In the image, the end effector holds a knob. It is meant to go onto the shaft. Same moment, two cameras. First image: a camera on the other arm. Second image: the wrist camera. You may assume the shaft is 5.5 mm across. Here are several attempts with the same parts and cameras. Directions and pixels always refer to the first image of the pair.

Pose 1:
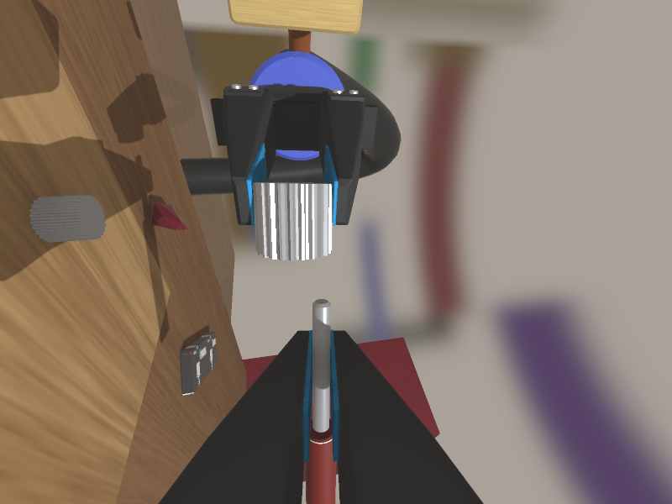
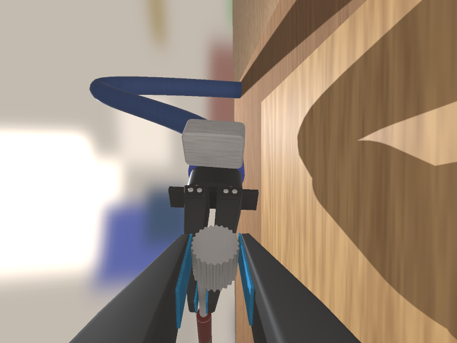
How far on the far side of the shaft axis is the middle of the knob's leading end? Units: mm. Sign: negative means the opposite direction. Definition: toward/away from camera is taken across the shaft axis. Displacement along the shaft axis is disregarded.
6.1
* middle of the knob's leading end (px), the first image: (294, 250)
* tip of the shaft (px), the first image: (321, 301)

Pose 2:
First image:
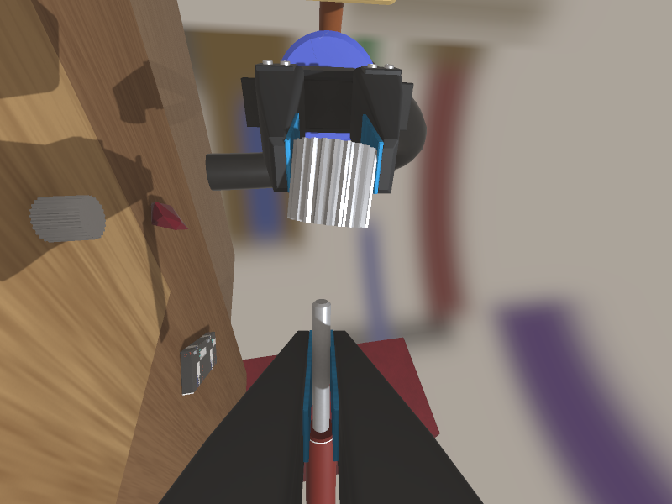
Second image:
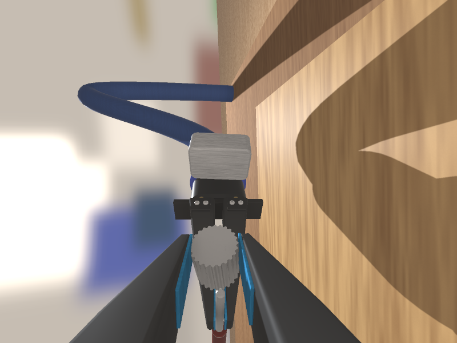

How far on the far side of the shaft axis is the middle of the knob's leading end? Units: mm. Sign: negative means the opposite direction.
0.2
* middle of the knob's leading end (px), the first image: (327, 221)
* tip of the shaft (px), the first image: (321, 301)

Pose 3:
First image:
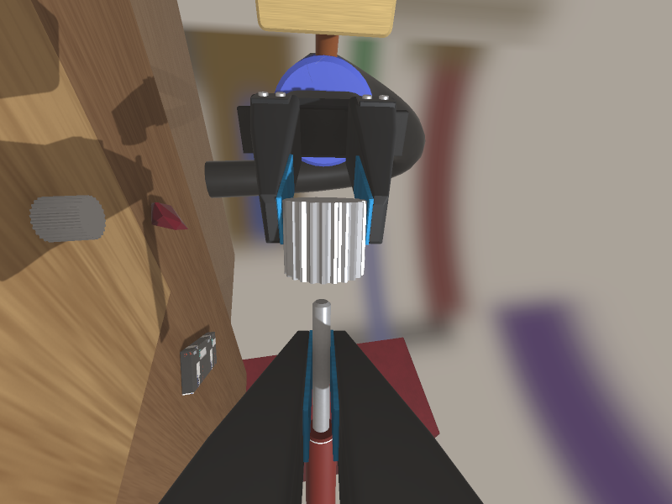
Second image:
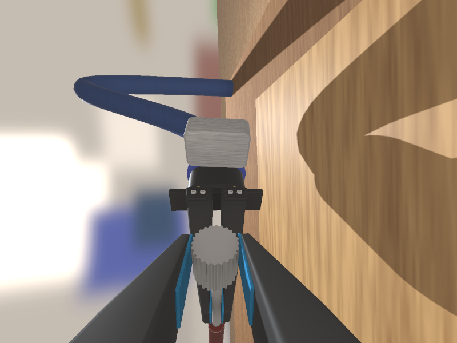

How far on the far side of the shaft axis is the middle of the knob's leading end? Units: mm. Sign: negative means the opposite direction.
-1.3
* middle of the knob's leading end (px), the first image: (324, 270)
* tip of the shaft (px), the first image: (321, 301)

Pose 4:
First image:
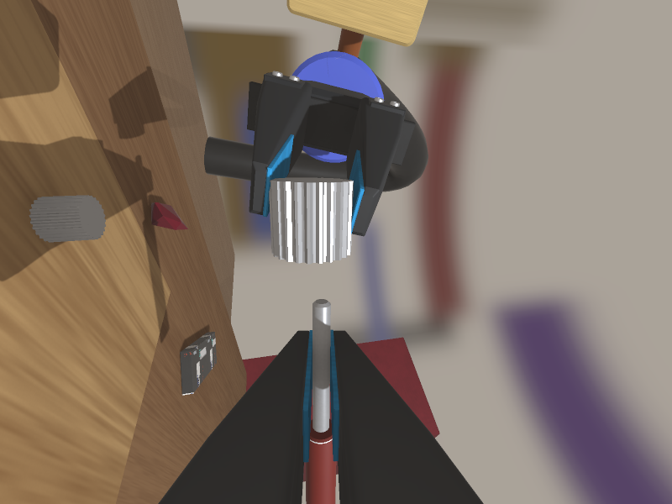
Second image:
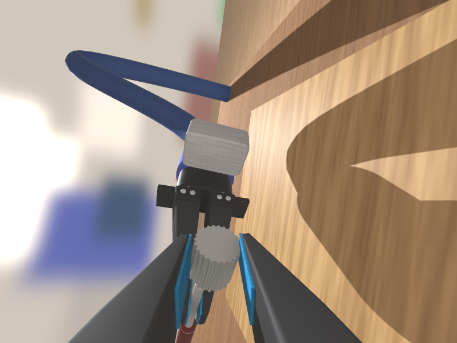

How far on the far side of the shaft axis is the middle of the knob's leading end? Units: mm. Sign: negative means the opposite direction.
1.2
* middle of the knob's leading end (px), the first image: (311, 251)
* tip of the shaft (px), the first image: (321, 301)
